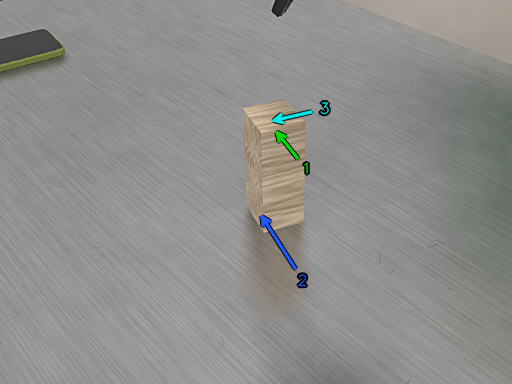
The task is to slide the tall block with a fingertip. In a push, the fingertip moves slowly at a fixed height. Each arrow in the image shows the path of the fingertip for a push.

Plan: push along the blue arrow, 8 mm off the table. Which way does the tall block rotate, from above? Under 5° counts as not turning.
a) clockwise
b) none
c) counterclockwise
a
